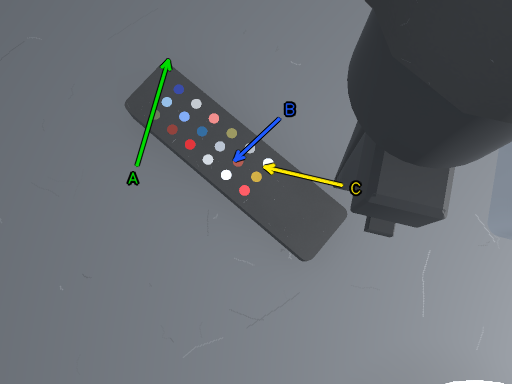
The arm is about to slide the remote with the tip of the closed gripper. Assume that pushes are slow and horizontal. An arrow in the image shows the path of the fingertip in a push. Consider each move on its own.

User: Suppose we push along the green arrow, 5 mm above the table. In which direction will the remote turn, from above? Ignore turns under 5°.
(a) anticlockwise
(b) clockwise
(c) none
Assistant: b

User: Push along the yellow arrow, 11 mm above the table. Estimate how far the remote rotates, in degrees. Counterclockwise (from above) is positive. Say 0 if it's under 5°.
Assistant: -11
